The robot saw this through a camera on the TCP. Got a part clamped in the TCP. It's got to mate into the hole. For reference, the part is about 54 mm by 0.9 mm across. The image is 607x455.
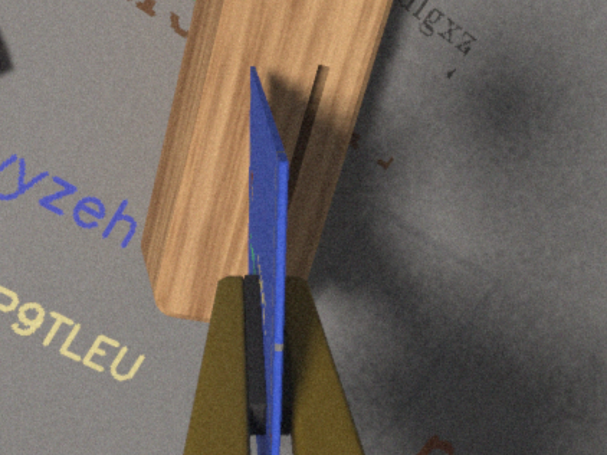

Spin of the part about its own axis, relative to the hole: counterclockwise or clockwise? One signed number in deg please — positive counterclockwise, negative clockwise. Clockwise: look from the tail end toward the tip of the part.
14
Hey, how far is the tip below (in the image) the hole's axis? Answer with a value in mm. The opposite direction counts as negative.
-2.4
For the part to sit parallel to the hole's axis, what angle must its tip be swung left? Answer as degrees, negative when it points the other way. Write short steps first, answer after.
Tip at (250, 201)
50 mm back along its center line: (262, 288)
If it were straight, that would be at (320, 300)
The difference has a component of 57.6 px left
At about 6.43 px/mm, that's 57.6 / 6.43 = 9.0 mm
Its tail end leans asin(9.0 / 50) = 10° that way, so its tip points right
Answer: 10
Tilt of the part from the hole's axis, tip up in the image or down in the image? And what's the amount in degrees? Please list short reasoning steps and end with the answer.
Tip at (250, 201)
50 mm back along its center line: (262, 288)
If it were straight, that would be at (320, 300)
The difference has a component of 14.1 px up in the image
At about 6.05 px/mm, that's 14.1 / 6.05 = 2.3 mm
Its tail end leans asin(2.3 / 50) = 3° that way, so its tip points down in the image
Answer: 3° down
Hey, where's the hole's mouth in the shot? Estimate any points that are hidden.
(288, 190)
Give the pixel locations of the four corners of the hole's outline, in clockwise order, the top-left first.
(318, 64), (330, 67), (261, 303), (251, 301)
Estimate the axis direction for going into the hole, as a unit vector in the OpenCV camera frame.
[-0.18, -0.40, 0.90]
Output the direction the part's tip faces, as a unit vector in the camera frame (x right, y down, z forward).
[0.00, -0.36, 0.93]
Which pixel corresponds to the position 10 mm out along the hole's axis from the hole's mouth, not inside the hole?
(300, 203)
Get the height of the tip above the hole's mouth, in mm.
13.8
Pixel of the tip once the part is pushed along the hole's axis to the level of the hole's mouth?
(237, 182)
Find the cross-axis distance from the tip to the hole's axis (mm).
11.9
